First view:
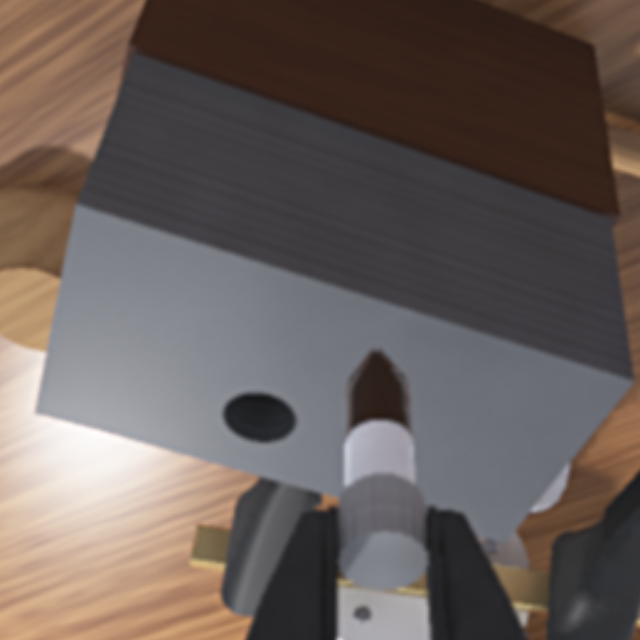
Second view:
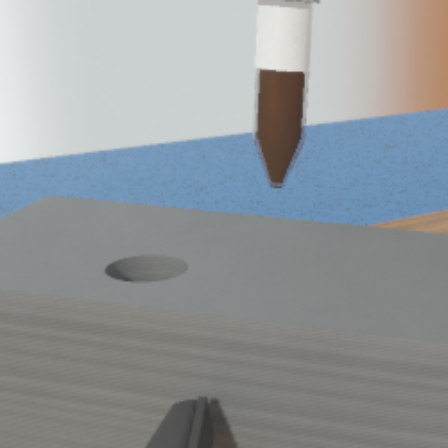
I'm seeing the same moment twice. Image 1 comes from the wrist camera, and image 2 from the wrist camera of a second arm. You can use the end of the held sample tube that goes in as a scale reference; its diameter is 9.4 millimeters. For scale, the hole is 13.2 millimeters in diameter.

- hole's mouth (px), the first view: x=259, y=418
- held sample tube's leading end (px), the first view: x=376, y=353
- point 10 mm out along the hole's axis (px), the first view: x=252, y=460
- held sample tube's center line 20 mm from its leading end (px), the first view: x=379, y=441
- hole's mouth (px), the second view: x=147, y=268
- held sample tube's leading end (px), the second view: x=276, y=186
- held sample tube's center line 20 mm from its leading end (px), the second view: x=282, y=74
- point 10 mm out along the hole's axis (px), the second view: x=142, y=208
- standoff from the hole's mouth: 7.2 mm
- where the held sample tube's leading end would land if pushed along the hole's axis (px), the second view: x=277, y=224
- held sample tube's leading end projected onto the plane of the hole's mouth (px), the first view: x=378, y=322
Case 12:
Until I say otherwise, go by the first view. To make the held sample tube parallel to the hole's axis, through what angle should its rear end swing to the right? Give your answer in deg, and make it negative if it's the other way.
-3
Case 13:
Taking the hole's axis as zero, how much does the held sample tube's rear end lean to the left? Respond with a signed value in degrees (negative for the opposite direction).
-3
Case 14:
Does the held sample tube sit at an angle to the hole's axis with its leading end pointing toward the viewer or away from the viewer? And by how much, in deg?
away, 6 deg
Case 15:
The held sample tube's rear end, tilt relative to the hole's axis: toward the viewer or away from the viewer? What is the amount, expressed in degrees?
toward, 6 deg
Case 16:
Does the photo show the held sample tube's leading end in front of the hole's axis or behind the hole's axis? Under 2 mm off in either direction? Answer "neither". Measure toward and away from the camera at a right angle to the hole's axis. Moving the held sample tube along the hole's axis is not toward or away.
in front
